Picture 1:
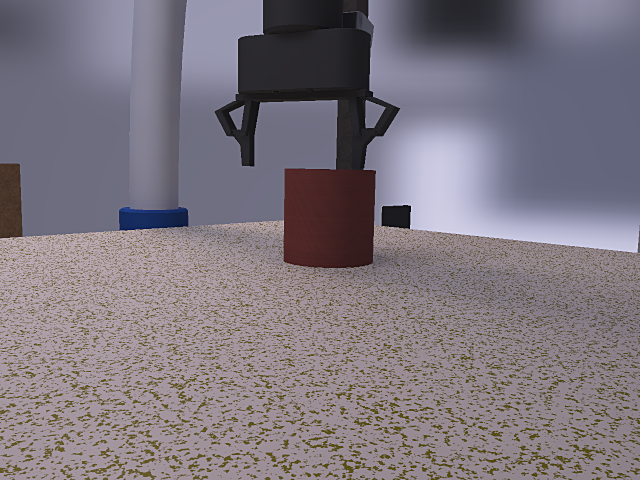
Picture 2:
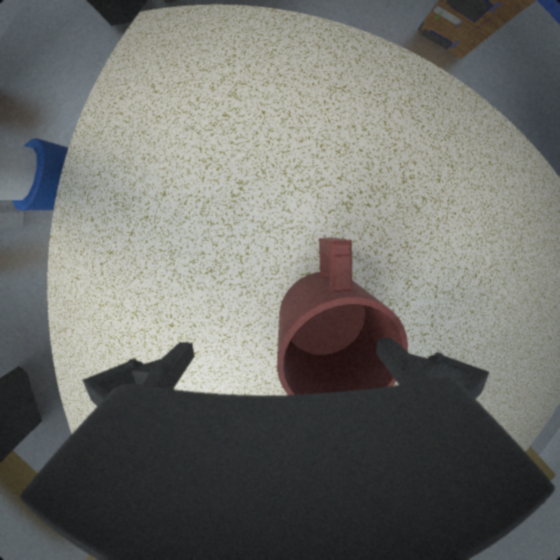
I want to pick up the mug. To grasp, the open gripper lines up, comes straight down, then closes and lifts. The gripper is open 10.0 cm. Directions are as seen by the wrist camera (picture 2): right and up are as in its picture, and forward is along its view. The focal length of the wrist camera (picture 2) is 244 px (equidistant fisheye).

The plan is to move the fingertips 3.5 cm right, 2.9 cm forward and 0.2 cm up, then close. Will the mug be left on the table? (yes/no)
no
